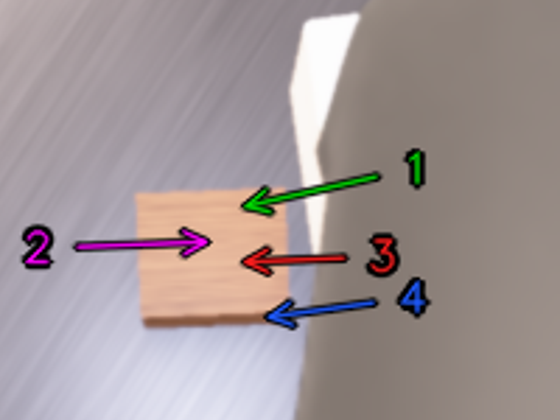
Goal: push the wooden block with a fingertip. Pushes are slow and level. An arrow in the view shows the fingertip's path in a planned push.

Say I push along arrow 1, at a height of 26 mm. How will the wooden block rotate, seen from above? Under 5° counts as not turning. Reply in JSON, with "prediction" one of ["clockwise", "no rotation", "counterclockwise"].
{"prediction": "counterclockwise"}
